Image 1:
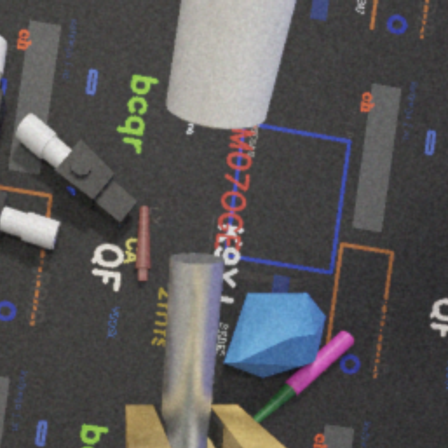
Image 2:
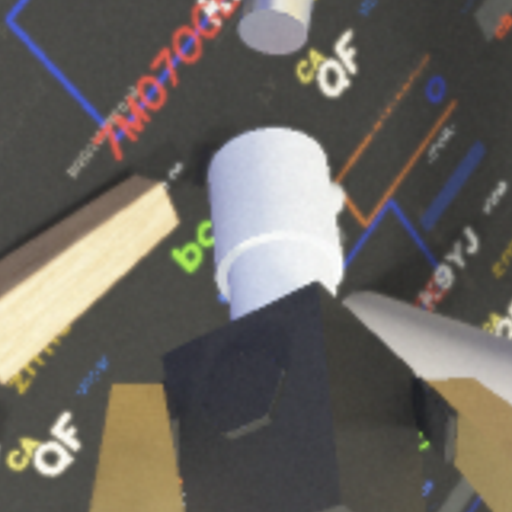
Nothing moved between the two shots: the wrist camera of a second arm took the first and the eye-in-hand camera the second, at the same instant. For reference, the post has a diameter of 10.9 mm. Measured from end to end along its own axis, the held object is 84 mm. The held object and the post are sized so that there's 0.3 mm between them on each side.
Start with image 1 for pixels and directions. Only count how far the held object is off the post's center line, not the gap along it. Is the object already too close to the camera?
Yes

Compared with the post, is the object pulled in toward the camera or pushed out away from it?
Pulled in

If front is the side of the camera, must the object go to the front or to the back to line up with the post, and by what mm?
To the back, 4 mm.

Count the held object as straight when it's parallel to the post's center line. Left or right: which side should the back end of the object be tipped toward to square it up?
Left

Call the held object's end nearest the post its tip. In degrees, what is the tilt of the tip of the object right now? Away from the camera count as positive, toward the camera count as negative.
+18°

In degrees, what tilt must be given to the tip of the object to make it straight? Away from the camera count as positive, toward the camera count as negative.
-18°

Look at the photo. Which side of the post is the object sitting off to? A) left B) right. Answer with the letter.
B

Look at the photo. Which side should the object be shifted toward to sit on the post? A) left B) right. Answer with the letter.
A
